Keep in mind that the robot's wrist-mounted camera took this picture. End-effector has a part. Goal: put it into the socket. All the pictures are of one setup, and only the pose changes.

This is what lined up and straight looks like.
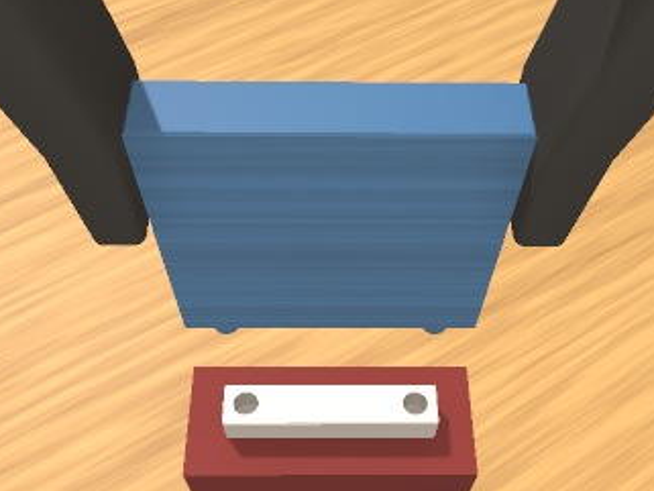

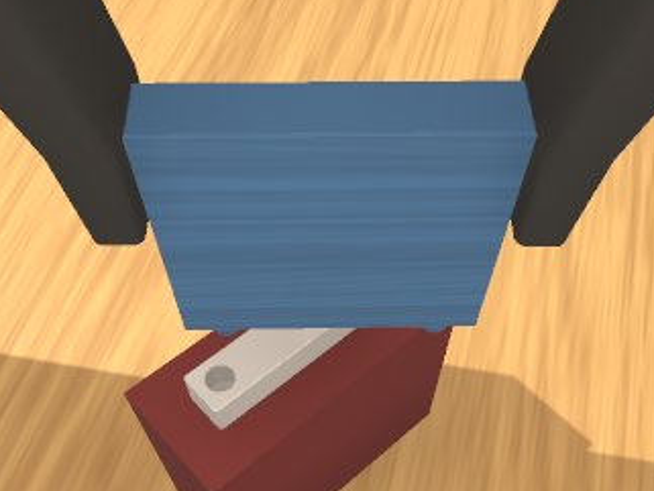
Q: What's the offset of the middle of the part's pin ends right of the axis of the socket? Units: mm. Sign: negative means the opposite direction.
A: 7.2

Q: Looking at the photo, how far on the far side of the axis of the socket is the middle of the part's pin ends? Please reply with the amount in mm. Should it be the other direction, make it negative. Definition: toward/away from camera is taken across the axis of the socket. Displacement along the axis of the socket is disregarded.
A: -5.4

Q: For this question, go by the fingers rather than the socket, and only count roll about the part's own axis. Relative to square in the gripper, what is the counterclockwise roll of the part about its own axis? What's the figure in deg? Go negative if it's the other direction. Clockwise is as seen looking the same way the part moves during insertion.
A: 1

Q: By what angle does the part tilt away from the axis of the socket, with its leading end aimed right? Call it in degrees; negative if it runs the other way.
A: 0

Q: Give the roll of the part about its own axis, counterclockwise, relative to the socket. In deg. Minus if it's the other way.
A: -41

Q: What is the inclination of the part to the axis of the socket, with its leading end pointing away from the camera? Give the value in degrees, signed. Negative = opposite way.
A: 0
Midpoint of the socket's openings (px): (297, 321)
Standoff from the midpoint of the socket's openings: 6.4 mm

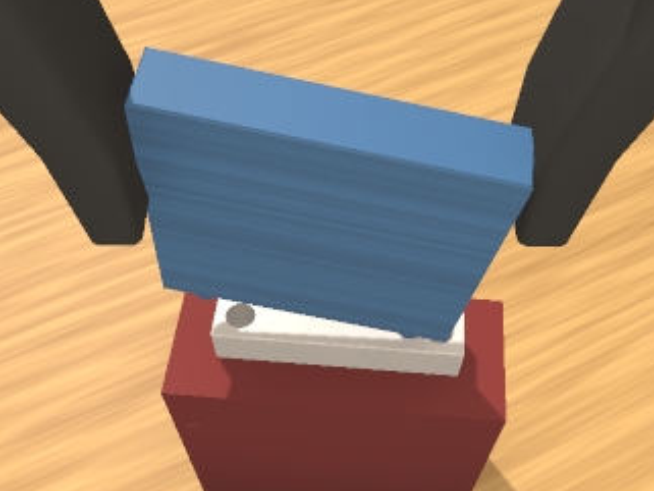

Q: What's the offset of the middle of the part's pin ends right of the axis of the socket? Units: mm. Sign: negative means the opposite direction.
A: -6.8

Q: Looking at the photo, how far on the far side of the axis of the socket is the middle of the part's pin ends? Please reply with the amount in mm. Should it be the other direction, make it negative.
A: 0.5

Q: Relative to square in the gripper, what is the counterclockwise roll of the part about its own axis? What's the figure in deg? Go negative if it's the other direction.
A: -9

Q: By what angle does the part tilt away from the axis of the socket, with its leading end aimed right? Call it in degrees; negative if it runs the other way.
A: -6

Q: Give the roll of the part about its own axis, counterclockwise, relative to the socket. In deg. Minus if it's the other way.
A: -3

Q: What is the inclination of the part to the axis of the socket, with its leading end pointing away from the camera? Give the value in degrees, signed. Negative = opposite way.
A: 6
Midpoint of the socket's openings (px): (339, 323)
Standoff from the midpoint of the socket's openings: 4.7 mm

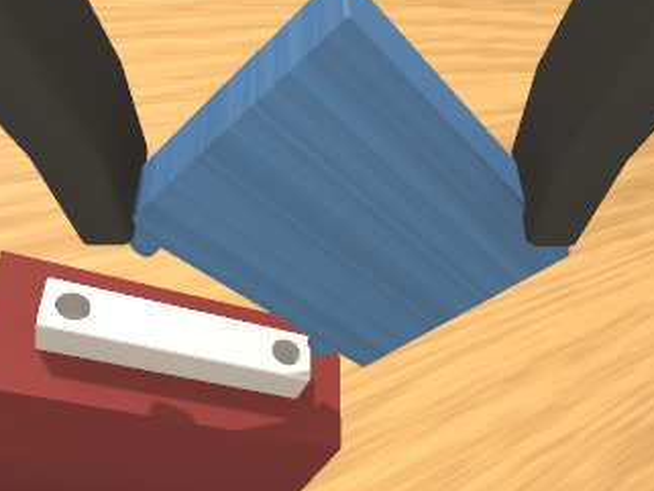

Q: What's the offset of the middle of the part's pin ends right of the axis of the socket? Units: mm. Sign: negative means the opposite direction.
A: 7.0

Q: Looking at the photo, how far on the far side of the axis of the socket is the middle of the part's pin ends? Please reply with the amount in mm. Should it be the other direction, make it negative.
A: 2.1

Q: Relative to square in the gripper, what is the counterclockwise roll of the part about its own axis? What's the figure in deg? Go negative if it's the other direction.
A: 3

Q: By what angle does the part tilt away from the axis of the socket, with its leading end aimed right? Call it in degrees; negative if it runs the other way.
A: -23

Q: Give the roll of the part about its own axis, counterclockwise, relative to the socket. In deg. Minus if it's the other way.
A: 1

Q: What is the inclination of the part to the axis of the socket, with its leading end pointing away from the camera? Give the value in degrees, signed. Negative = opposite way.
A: -9
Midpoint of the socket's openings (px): (185, 330)
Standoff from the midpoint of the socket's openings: 13.0 mm

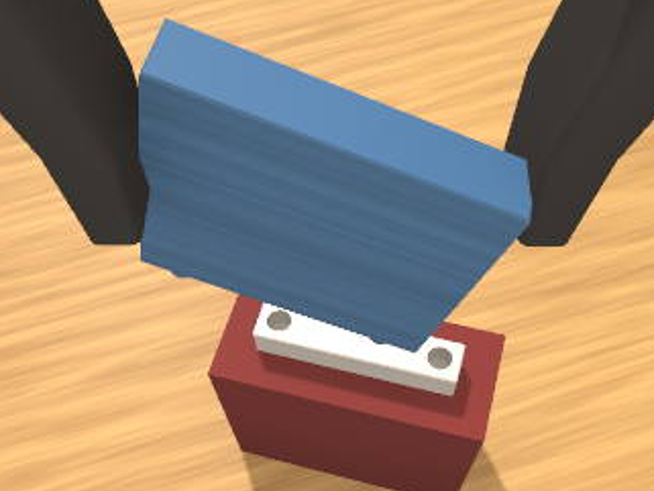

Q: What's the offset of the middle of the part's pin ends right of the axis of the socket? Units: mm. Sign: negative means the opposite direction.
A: -17.4

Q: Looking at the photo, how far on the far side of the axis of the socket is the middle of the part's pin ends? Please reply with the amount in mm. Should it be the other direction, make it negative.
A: -8.4

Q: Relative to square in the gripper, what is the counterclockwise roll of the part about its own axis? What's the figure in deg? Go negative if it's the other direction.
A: -14

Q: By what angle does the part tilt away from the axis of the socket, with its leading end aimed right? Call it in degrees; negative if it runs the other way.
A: -15

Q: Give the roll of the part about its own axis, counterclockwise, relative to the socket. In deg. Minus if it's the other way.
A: 2

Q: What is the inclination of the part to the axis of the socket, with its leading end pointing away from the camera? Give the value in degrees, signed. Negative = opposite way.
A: 4
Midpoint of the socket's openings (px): (358, 339)
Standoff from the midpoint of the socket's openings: 34.7 mm
